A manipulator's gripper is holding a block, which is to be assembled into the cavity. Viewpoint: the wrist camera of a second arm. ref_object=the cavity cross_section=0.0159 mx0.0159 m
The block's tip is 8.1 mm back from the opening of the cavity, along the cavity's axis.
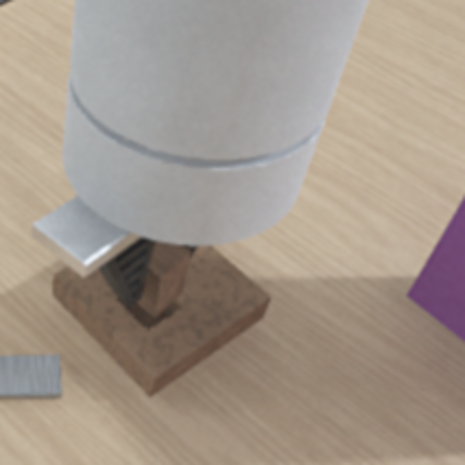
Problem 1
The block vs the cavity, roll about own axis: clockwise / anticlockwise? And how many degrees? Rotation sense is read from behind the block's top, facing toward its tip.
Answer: 6° anticlockwise

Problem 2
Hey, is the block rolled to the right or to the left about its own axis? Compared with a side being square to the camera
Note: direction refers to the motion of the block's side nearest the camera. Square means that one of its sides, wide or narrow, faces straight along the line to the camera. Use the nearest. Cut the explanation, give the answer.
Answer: left

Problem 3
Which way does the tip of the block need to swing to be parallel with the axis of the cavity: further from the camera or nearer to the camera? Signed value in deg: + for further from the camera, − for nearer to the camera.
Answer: -7

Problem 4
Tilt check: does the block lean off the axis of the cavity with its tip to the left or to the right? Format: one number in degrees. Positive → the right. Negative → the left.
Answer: 2

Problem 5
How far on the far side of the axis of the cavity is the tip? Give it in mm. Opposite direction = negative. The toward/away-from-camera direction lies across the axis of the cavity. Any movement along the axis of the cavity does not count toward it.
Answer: -1

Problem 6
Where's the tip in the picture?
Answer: (153, 292)

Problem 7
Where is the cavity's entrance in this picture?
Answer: (150, 303)

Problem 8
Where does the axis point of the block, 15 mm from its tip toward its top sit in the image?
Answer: (156, 270)

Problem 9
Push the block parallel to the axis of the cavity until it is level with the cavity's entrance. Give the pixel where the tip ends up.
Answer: (151, 306)
